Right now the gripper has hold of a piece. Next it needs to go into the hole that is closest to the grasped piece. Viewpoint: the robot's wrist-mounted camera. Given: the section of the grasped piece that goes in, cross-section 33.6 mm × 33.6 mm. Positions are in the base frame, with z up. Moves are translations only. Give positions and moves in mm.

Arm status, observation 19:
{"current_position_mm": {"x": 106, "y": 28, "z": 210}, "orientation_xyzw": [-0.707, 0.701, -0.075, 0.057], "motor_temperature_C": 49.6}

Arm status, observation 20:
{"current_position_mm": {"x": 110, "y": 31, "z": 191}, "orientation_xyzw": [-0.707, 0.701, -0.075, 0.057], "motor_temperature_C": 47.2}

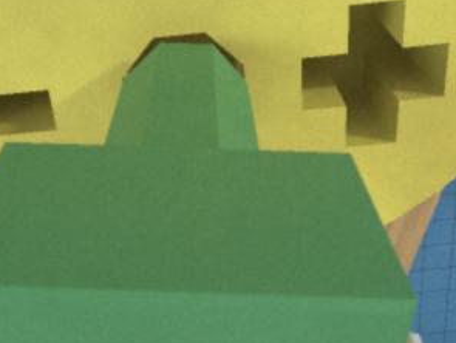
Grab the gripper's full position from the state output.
{"x": 110, "y": 31, "z": 191}
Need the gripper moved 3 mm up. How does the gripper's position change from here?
{"x": 0, "y": 0, "z": 3}
